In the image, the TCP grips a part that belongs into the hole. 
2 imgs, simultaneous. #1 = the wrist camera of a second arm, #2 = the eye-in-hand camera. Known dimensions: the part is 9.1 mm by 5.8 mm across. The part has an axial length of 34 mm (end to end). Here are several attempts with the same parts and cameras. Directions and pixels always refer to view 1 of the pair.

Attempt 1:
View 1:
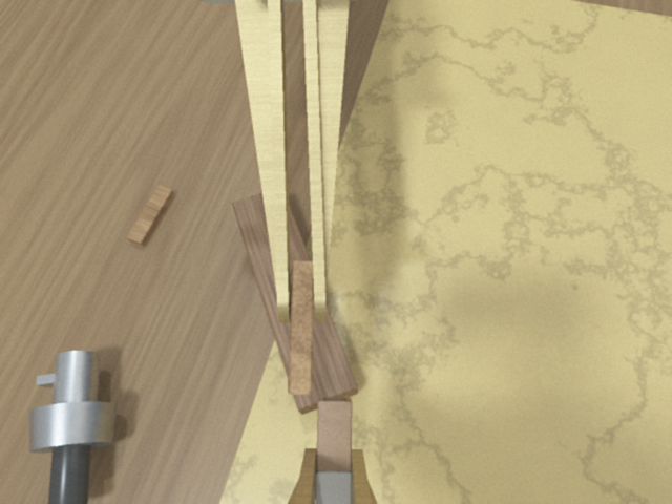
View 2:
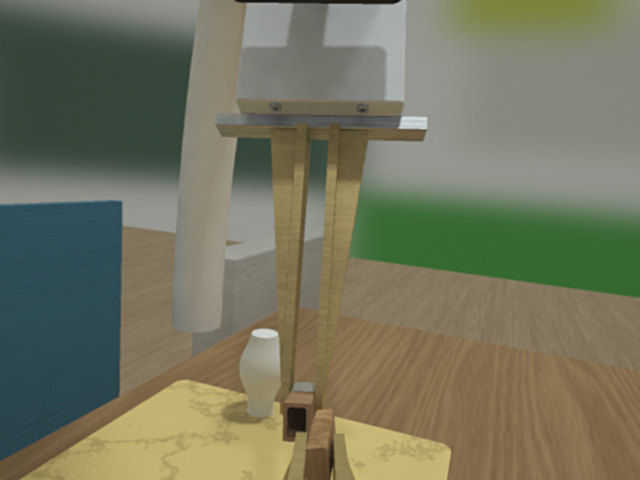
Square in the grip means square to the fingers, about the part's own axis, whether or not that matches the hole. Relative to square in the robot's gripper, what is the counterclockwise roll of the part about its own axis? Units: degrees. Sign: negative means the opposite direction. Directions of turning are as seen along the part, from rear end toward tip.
7
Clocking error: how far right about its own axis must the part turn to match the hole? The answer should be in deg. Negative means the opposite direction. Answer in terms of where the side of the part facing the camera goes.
-7
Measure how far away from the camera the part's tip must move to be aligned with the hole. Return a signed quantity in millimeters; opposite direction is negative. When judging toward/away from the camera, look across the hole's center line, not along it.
0.2
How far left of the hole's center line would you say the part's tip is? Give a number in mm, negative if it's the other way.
9.4
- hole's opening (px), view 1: (334, 399)

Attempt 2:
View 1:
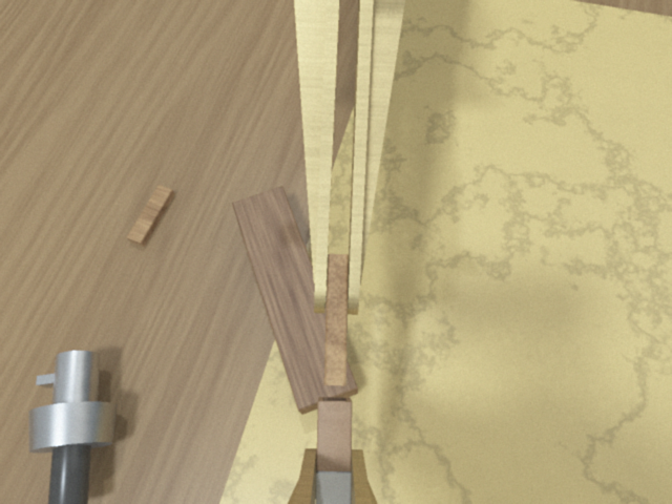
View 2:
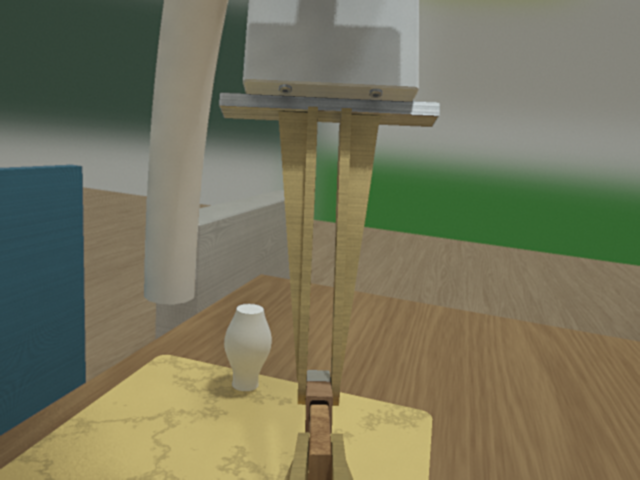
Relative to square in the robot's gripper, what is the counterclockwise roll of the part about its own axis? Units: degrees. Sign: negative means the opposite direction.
0
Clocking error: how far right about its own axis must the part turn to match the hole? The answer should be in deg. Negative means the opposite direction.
0
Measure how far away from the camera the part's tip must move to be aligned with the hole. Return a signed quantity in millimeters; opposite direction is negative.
0.0
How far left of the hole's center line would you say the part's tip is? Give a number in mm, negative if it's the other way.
0.0
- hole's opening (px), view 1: (334, 399)

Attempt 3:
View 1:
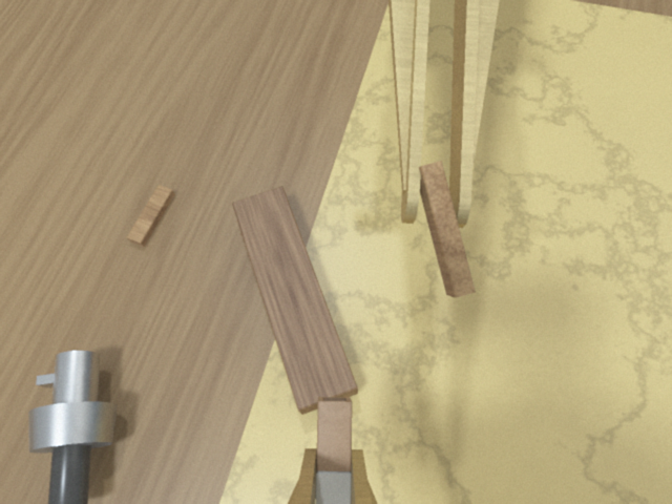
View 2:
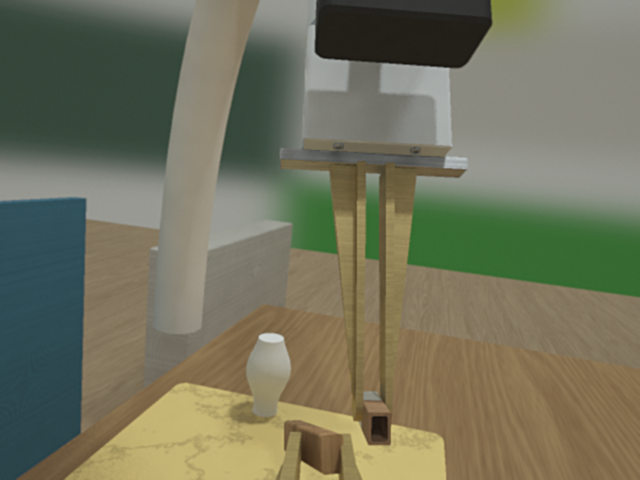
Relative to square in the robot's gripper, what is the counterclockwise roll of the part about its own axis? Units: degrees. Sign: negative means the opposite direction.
3
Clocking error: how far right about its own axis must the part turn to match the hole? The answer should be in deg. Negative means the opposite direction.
0
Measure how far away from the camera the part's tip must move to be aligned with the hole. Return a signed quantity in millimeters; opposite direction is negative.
2.5
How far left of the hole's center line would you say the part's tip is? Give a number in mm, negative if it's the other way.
-32.8
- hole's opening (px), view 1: (334, 399)

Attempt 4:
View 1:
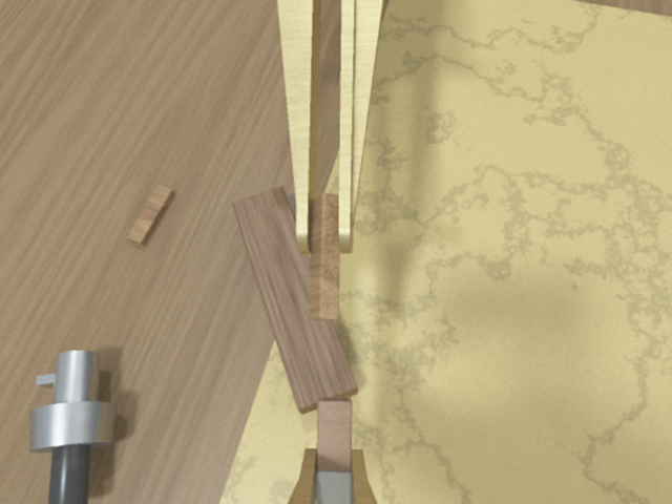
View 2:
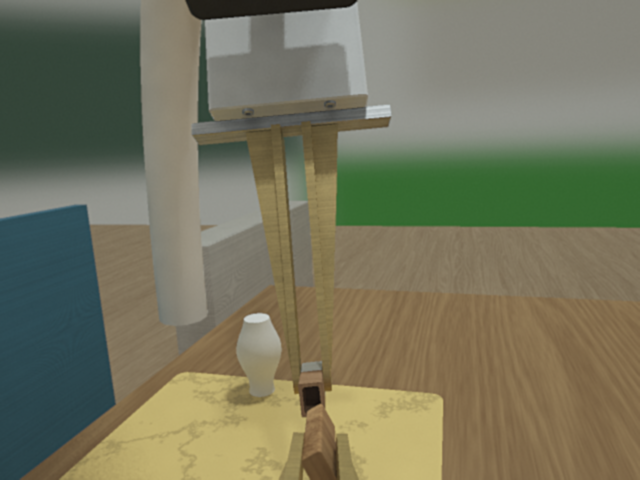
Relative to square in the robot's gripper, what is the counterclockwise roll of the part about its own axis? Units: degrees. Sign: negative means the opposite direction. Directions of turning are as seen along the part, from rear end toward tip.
31
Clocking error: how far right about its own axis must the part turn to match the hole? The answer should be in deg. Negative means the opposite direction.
-23
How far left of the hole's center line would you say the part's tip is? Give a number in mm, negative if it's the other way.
3.4
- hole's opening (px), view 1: (334, 399)
